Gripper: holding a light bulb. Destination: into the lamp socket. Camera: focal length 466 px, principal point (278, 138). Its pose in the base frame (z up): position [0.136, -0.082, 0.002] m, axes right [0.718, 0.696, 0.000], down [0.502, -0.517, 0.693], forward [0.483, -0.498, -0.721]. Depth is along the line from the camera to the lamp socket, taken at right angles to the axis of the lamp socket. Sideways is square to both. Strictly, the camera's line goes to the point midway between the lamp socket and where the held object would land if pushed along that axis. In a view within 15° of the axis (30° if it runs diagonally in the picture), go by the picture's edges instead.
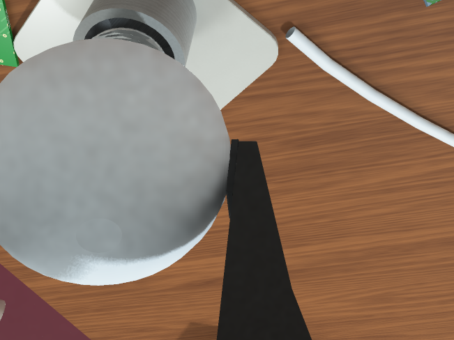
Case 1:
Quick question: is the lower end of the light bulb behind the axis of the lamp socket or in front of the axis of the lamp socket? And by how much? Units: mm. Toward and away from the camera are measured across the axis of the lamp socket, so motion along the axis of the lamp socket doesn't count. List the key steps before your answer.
Leading end at (125, 68), lamp socket at (129, 58)
Gap along the axis ≈ 5.3 mm
Pushed straight in, it lands at (130, 58)
Its miss has a component of 0.1 px away from the viewer
Scale that way ≈ 2.58 px/mm
Offset = 0.1 / 2.58 = 0.0 mm
Answer: 0.0 mm
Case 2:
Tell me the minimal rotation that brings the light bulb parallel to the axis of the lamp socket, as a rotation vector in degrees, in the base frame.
[21, 1, 0]
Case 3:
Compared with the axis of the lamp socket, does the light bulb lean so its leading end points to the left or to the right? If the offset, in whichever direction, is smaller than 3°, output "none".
left
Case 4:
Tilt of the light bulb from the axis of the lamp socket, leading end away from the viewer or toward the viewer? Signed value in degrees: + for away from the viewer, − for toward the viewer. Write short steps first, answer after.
If it were straight, the light bulb would be seen about 39° from end-on
It's seen about 19° from end-on
Its back end leans 39 - 19 = 20° toward the viewer, so its leading end points away from the viewer
Answer: 20
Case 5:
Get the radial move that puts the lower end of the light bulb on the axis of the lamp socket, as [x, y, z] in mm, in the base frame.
[-0.1, 0.0, 0.0]
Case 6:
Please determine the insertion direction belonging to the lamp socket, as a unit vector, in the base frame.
[0.00, 0.00, -1.00]
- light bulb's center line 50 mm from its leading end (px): (113, 147)
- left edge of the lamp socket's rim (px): (84, 39)
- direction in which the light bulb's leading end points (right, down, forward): [-0.23, -0.46, 0.86]
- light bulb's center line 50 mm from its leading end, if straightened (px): (72, 200)
